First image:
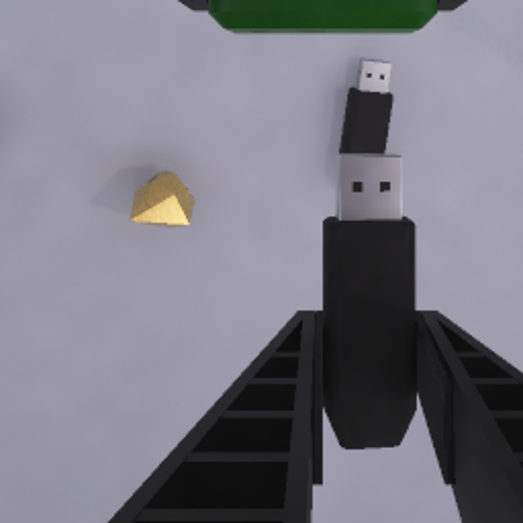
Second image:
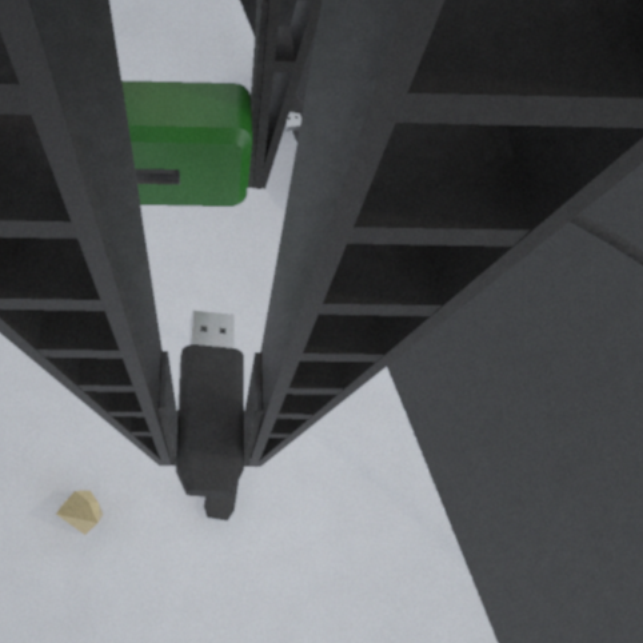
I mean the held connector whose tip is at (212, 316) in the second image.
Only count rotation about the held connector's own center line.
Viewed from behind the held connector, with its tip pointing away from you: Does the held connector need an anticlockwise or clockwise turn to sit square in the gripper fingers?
Anticlockwise
